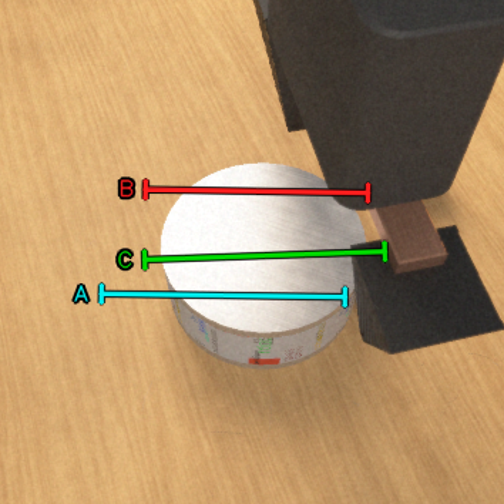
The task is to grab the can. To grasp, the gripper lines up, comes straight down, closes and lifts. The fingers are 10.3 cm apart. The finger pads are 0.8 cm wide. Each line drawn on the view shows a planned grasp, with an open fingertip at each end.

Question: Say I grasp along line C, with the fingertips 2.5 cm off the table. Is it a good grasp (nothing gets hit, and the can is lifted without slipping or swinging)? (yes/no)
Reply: yes
